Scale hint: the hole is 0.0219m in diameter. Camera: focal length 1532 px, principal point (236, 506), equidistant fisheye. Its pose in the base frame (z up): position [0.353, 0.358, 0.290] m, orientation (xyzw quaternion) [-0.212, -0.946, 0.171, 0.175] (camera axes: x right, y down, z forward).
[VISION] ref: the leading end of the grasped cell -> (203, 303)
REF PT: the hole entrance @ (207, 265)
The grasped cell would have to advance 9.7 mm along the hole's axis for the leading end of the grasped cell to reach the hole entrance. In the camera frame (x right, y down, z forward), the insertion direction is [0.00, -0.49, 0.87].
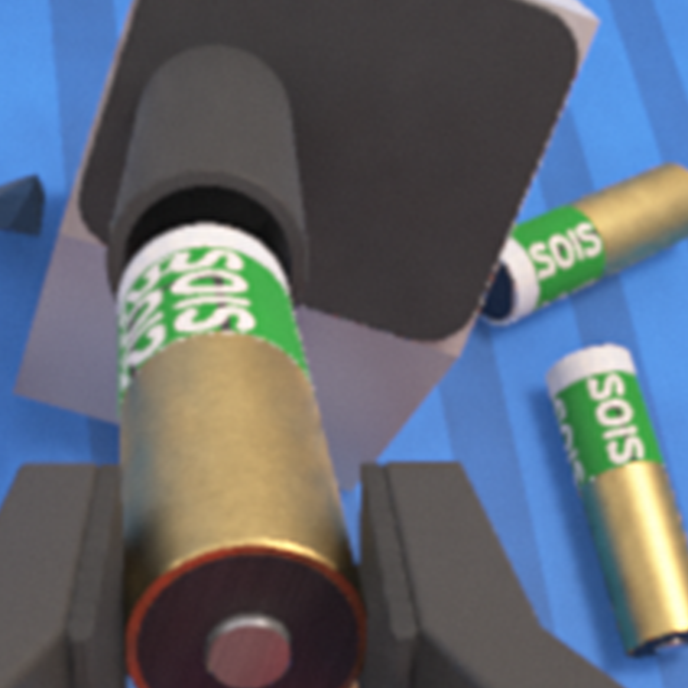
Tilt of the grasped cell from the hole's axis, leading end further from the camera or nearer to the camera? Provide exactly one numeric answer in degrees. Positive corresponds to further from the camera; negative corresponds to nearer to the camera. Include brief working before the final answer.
If it were straight, the grasped cell would be seen about 22° from end-on
It's seen about 24° from end-on
Its rear end leans 24 - 22 = 2° further from the camera, so its leading end points nearer to the camera
Answer: -2

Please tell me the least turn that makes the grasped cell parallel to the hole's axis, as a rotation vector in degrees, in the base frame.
[2, 2, -4]

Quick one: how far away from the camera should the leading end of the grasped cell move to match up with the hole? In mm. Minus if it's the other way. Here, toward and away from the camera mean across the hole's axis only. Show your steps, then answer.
Leading end at (203, 303), hole at (207, 265)
Gap along the axis ≈ 9.7 mm
Pushed straight in, it lands at (204, 275)
Its miss has a component of 10.5 px further from the camera
Scale that way ≈ 7.23 px/mm
Offset = 10.5 / 7.23 = 1.5 mm
Answer: -1.5

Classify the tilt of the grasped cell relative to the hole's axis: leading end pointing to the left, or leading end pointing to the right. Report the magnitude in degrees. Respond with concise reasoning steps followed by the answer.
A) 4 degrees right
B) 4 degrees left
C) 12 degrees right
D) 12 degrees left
Leading end at (203, 303)
50 mm back along its center line: (231, 520)
If it were straight, that would be at (192, 504)
The difference has a component of 39.4 px to the right
At about 10.59 px/mm, that's 39.4 / 10.59 = 3.7 mm
Its rear end leans asin(3.7 / 50) = 4° that way, so its leading end points to the left
Answer: B

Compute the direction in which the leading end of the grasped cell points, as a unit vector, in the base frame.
[-0.46, -0.69, -0.56]

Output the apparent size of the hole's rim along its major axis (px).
169 px

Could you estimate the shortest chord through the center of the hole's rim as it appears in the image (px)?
157 px

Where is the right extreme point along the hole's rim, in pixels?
(291, 269)

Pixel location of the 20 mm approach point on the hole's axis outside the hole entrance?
(204, 325)

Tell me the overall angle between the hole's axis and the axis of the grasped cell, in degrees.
5 degrees
